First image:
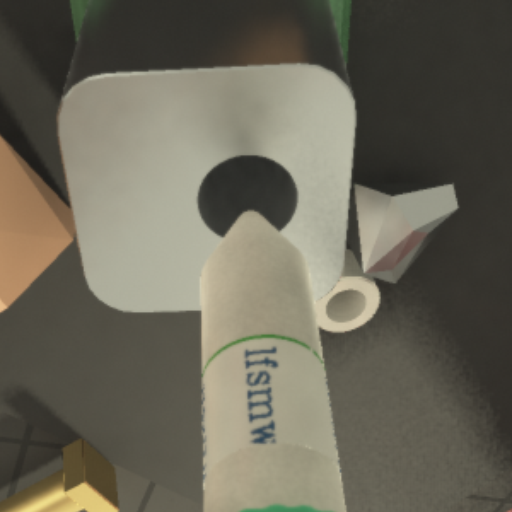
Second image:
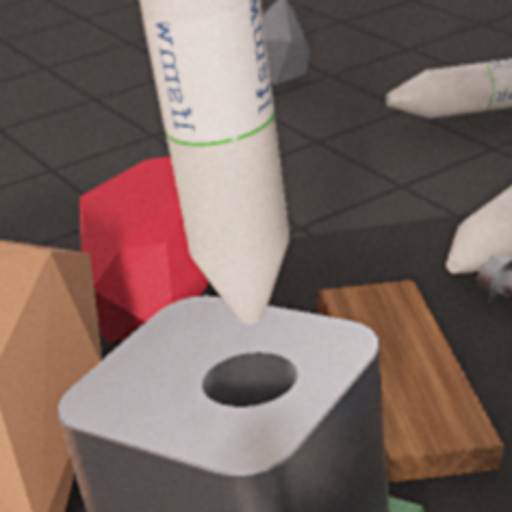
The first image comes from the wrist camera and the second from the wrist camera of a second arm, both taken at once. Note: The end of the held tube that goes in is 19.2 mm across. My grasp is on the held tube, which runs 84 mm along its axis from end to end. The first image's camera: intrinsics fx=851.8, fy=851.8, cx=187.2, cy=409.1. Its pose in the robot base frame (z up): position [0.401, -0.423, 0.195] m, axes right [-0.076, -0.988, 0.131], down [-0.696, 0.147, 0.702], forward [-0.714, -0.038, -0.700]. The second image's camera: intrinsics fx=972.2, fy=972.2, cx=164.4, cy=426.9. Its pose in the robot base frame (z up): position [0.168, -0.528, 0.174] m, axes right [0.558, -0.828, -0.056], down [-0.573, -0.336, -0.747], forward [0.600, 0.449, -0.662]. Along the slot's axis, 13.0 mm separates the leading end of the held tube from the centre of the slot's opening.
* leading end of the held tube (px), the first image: (250, 221)
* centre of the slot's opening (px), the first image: (247, 200)
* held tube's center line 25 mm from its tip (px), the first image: (257, 309)
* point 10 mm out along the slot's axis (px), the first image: (248, 228)
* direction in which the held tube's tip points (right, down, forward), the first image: [0.00, -0.74, 0.67]
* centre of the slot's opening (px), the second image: (249, 378)
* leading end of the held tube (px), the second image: (251, 317)
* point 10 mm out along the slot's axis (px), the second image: (243, 338)
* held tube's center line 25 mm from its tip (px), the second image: (233, 206)
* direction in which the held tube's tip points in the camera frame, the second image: [0.19, 0.76, 0.62]
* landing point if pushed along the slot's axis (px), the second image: (259, 369)
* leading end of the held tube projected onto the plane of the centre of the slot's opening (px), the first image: (248, 184)
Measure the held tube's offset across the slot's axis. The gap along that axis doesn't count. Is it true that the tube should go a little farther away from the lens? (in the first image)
Yes
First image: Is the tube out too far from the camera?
No
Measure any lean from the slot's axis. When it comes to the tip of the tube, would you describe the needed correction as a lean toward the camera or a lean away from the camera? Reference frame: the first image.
Away
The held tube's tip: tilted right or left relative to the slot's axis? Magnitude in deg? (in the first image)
1° left
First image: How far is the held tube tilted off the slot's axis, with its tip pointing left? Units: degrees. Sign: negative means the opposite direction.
+1
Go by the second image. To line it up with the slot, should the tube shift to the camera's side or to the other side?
the camera's side
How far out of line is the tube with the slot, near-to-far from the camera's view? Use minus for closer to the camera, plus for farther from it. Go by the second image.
+3 mm
